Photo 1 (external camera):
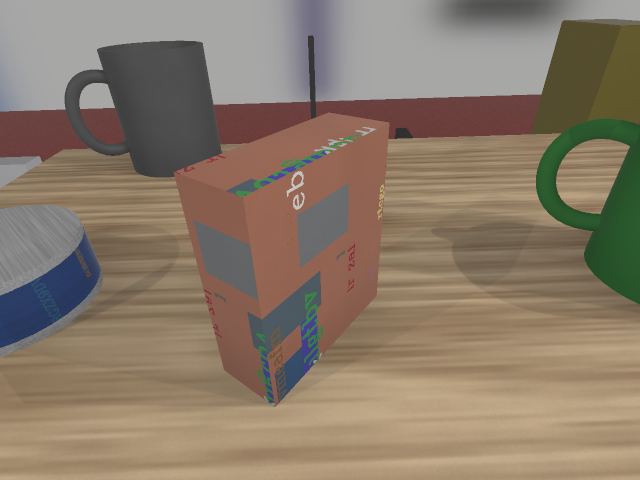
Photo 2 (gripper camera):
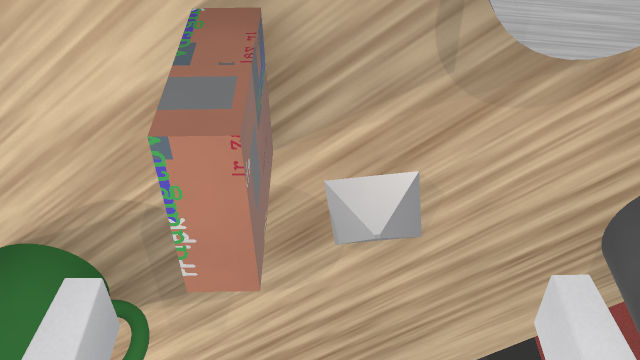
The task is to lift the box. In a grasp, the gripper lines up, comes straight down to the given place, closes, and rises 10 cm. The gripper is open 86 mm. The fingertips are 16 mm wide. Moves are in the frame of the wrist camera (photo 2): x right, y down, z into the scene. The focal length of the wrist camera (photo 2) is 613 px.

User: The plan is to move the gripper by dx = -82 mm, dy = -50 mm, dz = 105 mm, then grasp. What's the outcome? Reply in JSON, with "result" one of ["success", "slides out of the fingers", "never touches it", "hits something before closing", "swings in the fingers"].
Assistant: {"result": "hits something before closing"}

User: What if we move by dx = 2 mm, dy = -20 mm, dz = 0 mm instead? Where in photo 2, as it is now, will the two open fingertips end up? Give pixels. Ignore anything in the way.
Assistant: [121, 204] and [552, 201]

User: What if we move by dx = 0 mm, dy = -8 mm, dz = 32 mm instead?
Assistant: [155, 247] and [496, 245]

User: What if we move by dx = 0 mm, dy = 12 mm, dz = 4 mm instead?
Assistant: [119, 357] and [536, 355]

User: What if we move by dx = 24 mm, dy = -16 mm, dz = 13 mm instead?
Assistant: [241, 218] and [629, 215]

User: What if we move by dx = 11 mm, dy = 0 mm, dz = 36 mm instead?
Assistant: [201, 275] and [533, 272]
